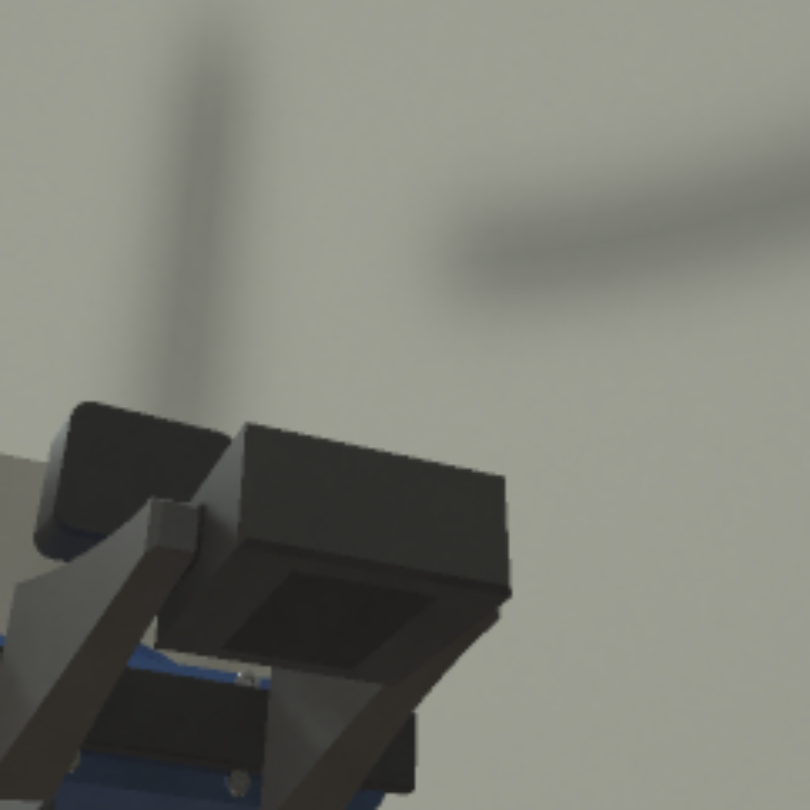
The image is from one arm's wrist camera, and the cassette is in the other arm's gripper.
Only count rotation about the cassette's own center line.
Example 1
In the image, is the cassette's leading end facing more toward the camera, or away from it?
Toward
